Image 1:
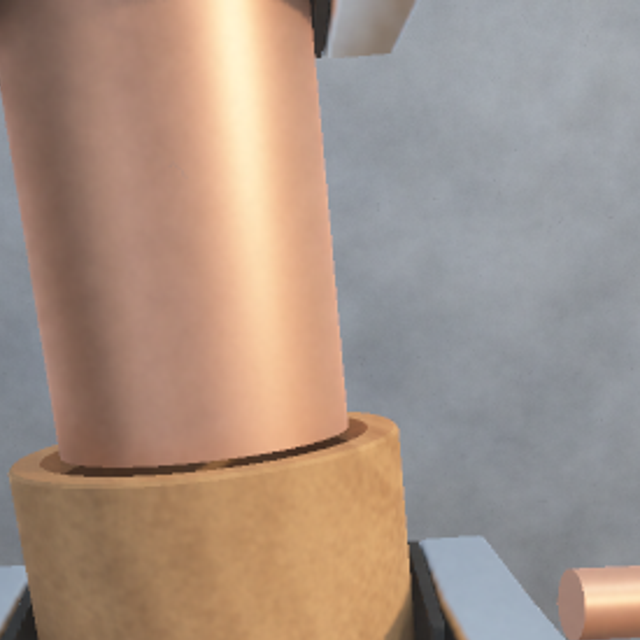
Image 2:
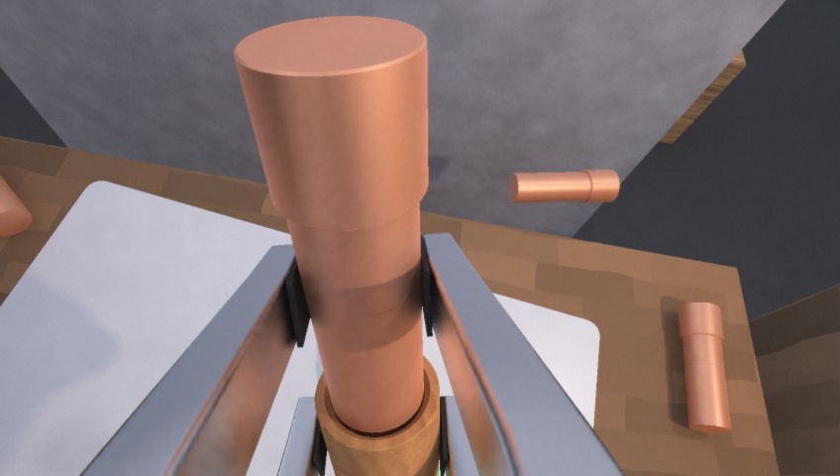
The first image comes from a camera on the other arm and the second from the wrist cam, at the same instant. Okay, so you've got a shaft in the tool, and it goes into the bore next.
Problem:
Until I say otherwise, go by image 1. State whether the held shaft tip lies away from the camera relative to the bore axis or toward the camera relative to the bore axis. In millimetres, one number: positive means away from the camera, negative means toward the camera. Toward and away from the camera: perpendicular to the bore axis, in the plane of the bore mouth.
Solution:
0.1

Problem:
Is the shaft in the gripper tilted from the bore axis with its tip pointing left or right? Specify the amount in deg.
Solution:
0°

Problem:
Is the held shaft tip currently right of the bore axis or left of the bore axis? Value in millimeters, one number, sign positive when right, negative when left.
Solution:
0.0

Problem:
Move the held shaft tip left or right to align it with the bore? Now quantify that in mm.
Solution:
0.0 mm

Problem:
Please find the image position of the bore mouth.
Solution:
(205, 441)

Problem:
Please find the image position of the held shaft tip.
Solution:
(205, 439)

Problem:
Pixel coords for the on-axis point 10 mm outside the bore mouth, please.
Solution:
(193, 350)

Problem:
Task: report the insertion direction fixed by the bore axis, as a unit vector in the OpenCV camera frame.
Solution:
[0.10, 0.95, 0.28]

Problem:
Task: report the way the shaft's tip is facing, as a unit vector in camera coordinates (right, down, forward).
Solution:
[0.09, 0.96, 0.27]

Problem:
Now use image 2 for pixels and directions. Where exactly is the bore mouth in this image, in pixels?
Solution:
(377, 389)

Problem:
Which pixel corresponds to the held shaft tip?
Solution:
(377, 388)

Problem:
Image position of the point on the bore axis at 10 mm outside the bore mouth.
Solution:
(375, 372)

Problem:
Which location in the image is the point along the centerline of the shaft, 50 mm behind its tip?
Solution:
(363, 283)

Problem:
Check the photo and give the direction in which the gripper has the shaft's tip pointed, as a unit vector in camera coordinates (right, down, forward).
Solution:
[0.02, 0.77, 0.63]

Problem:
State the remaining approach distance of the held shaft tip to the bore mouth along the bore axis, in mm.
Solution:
0.3 mm

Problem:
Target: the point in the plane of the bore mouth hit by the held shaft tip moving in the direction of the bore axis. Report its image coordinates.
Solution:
(377, 389)

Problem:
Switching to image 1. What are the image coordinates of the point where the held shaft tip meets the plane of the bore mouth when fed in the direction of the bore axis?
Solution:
(206, 441)

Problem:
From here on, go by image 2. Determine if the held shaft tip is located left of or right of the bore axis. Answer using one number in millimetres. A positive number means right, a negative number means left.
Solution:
0.0

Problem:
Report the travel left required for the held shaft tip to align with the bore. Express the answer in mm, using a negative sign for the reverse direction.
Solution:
0.0
